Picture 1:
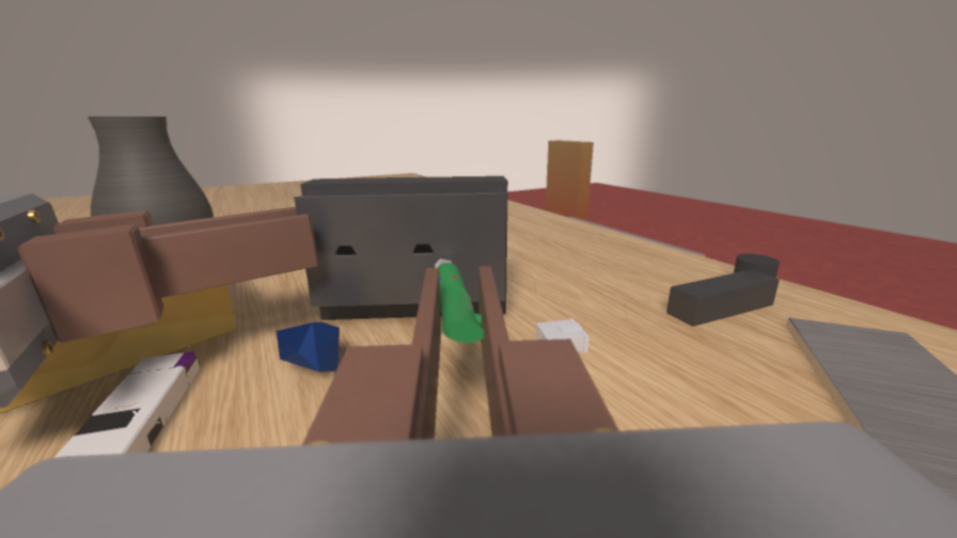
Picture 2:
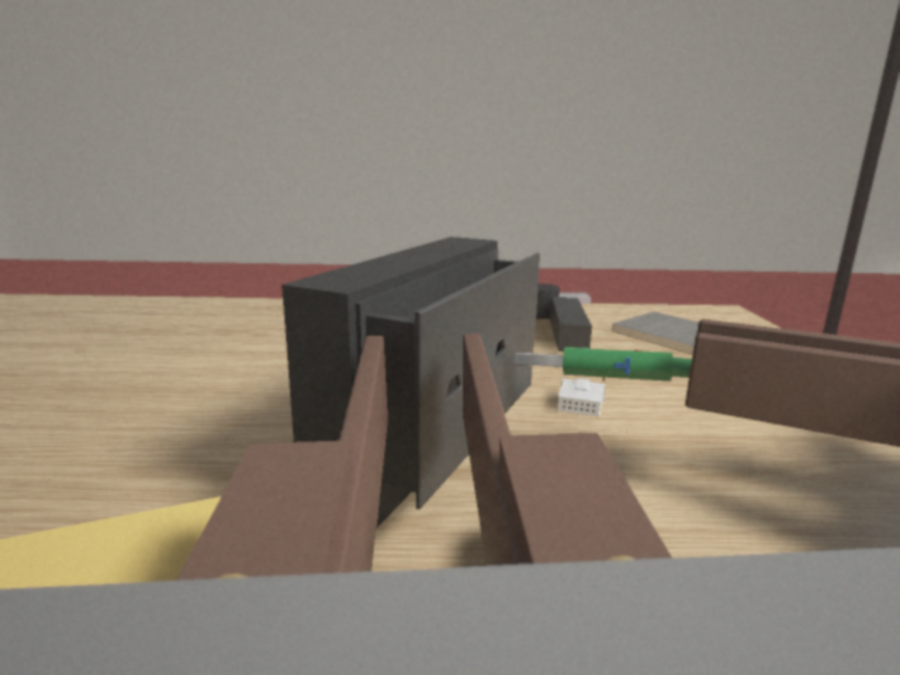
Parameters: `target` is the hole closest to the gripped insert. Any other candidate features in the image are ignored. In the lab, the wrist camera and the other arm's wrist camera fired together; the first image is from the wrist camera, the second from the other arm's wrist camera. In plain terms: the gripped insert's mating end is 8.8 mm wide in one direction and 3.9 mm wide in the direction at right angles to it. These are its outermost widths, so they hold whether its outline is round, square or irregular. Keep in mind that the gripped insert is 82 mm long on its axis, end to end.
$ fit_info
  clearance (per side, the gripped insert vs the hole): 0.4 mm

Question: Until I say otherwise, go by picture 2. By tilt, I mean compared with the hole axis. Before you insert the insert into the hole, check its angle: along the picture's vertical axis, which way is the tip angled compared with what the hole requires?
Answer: Down

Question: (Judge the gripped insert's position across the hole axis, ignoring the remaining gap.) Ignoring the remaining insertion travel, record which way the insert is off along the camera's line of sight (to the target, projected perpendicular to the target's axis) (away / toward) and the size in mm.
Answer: Away, 11.8 mm

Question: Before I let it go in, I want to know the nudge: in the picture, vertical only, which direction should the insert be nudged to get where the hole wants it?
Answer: Up

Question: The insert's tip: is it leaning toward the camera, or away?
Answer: toward
